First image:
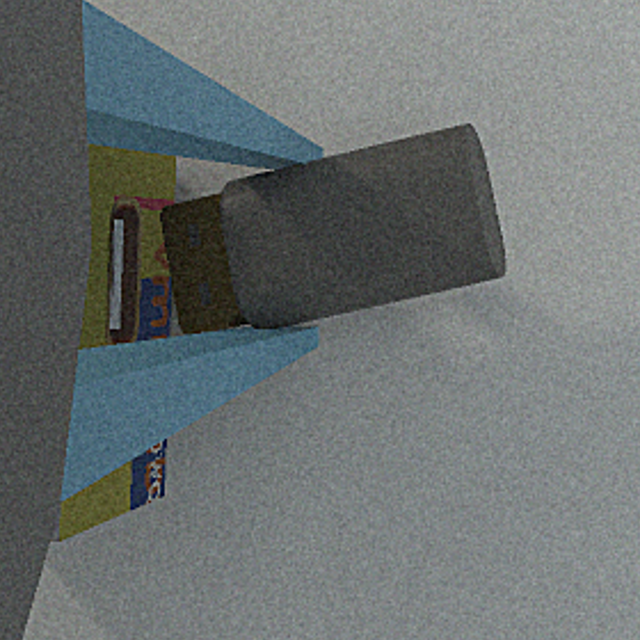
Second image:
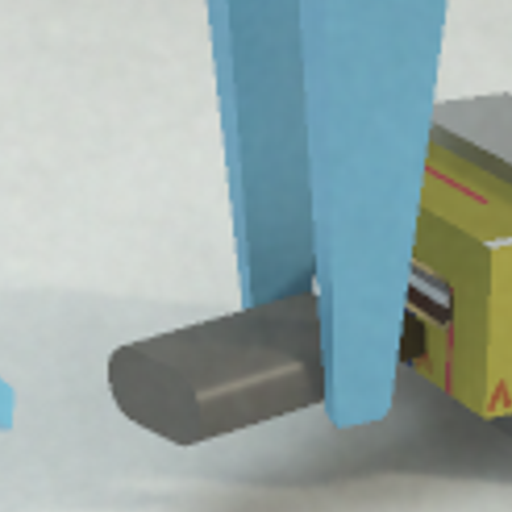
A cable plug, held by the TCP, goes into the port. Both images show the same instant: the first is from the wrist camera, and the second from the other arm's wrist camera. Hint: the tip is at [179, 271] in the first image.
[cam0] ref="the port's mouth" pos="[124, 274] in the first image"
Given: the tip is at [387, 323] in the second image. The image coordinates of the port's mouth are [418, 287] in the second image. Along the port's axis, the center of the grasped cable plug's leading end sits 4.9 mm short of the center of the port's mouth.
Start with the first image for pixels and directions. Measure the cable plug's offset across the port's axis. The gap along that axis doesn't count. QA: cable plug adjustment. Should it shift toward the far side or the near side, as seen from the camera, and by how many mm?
Near side, 4.1 mm

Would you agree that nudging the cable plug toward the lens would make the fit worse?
No

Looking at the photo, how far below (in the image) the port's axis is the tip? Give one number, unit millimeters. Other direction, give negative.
-0.4

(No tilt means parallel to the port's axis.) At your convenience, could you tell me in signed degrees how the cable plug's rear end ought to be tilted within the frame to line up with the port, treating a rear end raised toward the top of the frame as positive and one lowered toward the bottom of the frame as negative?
-13°

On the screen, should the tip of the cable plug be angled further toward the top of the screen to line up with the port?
Yes
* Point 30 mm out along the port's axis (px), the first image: [368, 276]
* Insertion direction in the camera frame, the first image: [-0.99, 0.01, 0.15]
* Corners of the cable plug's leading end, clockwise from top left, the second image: [347, 286], [429, 321], [427, 360], [346, 324]
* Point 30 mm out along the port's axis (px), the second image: [215, 325]
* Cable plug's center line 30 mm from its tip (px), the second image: [210, 377]
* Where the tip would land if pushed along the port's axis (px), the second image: [418, 317]
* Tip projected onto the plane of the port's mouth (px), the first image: [141, 270]

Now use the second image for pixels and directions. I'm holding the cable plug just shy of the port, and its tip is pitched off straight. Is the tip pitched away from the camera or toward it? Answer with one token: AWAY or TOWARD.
AWAY

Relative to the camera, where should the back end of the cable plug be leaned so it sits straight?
Away from the camera

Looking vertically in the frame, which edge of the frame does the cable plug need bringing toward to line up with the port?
The top edge

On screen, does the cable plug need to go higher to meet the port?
Yes
